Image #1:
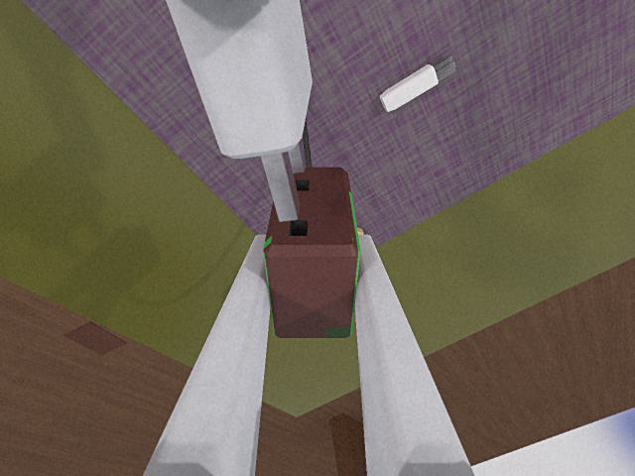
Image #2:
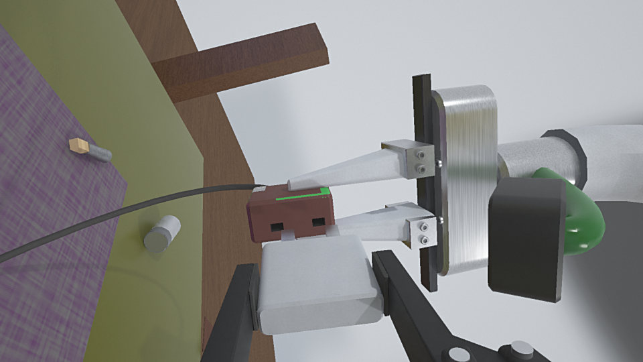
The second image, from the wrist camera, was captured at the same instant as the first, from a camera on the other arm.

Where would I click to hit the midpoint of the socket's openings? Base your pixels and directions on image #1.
(300, 204)
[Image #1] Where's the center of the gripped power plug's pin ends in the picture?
(294, 189)
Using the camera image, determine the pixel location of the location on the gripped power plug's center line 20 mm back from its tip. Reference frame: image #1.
(275, 106)
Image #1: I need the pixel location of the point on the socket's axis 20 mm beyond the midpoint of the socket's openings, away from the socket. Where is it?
(297, 133)
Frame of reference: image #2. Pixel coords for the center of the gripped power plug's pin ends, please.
(309, 230)
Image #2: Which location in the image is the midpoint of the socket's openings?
(297, 224)
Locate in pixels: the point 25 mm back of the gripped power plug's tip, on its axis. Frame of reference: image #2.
(313, 258)
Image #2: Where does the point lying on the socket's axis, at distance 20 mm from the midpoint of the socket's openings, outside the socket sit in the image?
(298, 239)
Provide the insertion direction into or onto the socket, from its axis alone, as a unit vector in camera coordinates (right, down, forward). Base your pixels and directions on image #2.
[-0.08, -0.22, 0.97]
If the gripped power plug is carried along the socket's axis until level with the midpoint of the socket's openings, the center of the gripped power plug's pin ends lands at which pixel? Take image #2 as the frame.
(308, 224)
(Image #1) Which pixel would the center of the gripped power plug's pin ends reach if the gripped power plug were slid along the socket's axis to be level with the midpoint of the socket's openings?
(296, 216)
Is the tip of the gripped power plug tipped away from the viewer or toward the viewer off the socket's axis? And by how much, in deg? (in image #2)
9 deg toward
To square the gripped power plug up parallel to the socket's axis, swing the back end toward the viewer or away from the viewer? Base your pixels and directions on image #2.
toward
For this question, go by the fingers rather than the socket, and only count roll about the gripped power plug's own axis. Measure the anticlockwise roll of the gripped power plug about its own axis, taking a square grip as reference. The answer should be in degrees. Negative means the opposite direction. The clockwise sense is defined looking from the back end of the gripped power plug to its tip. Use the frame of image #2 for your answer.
0
